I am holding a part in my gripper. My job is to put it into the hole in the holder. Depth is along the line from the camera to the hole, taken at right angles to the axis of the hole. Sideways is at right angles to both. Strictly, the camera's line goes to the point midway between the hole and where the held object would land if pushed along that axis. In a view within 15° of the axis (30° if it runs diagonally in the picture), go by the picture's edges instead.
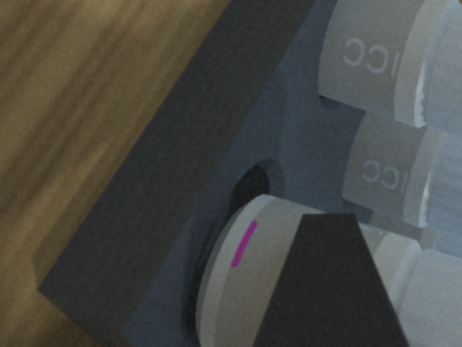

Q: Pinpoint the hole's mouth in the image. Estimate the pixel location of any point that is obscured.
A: (240, 249)

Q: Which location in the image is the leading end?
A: (231, 272)

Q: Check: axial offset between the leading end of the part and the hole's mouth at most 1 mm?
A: yes

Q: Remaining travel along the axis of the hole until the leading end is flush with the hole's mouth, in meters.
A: 0.0009 m

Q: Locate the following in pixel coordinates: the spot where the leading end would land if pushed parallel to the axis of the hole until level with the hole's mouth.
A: (226, 269)

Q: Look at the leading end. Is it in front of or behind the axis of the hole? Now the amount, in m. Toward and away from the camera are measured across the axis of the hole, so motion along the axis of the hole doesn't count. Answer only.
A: in front, 0.0022 m

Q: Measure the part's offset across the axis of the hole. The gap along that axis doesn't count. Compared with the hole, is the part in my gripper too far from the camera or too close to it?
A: It's too close to the camera.

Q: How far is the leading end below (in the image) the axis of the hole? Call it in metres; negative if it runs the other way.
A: 0.0036
